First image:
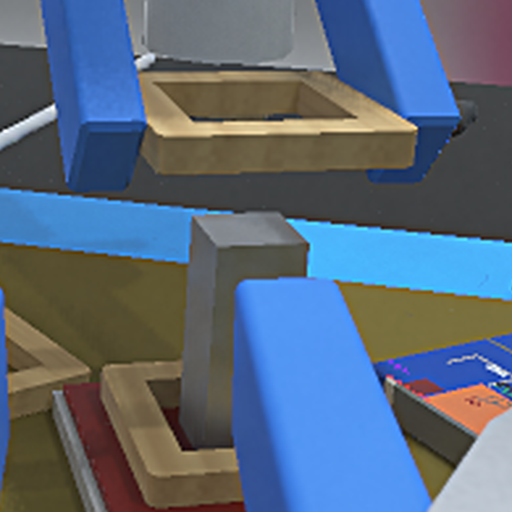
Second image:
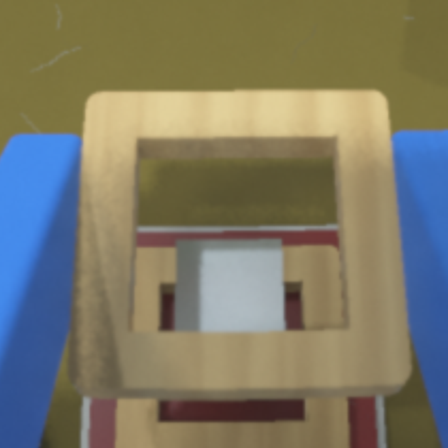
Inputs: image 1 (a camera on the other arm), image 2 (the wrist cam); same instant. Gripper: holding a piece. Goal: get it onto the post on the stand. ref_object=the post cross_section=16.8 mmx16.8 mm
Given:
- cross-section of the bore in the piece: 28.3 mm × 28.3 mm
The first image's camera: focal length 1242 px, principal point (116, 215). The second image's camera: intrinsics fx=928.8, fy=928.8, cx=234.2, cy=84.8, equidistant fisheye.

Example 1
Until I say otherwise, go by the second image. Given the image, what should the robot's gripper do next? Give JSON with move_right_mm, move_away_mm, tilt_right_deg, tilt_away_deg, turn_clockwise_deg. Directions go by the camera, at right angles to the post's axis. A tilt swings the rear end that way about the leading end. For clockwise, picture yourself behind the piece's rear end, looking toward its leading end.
{"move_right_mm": -1.4, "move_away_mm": 0.0, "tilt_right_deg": 0, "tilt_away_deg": 0, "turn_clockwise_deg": 0}
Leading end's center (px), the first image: (248, 135)
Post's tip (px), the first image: (249, 228)
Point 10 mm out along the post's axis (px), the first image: (253, 174)
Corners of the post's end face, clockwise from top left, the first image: (191, 214), (278, 212), (310, 242), (217, 246)
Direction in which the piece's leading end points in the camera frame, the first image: [-0.03, 0.94, 0.33]
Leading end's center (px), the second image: (237, 247)
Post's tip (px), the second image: (229, 289)
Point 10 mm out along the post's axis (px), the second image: (228, 266)
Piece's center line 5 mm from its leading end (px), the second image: (237, 233)
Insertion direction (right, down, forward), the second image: [0.01, 0.53, 0.85]
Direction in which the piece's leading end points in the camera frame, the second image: [0.00, 0.53, 0.85]
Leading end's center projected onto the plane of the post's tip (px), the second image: (238, 288)
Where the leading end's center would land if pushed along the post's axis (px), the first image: (241, 228)
